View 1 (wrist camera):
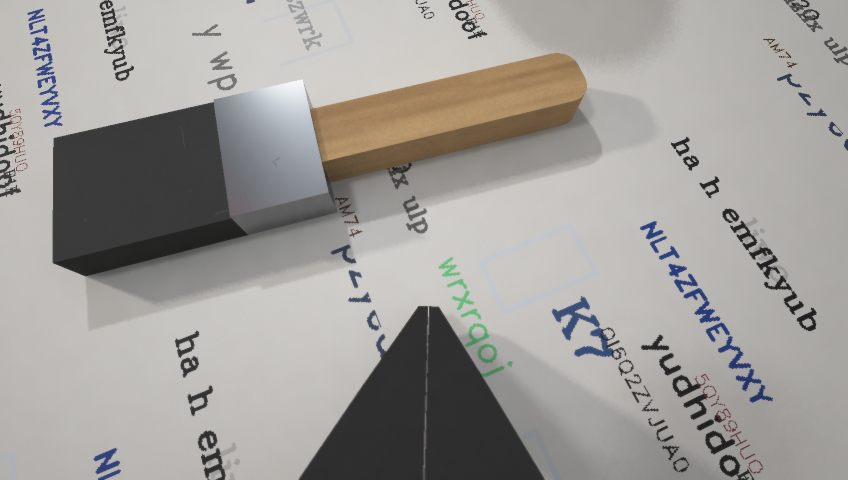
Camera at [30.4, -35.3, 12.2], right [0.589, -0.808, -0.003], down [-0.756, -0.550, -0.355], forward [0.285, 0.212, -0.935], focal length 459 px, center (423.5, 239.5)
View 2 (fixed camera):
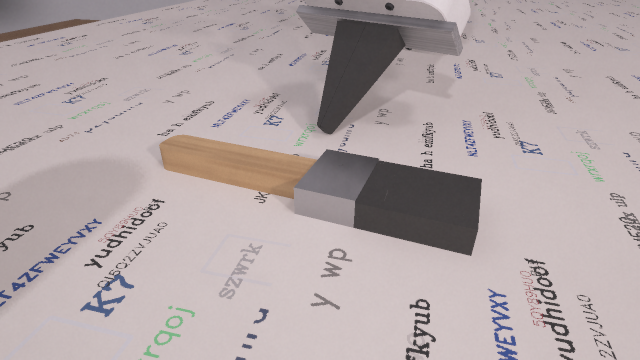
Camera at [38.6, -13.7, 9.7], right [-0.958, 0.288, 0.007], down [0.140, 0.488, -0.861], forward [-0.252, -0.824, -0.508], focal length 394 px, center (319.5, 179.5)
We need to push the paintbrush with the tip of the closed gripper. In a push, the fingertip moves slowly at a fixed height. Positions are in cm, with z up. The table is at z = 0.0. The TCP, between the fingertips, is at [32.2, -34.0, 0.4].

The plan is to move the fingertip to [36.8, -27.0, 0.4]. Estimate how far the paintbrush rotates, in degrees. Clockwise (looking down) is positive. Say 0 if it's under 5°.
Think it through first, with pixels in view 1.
The push goes from [428, 323] to [333, 76].
In view 1, it goes mostly up.
The center of mass is at [301, 150]. Projected to the push's height, it's at [302, 154].
The push's line passes right of the center of mass.
Pushing up, right of the center of mass, turns it counterclockwise.
Answer: -25
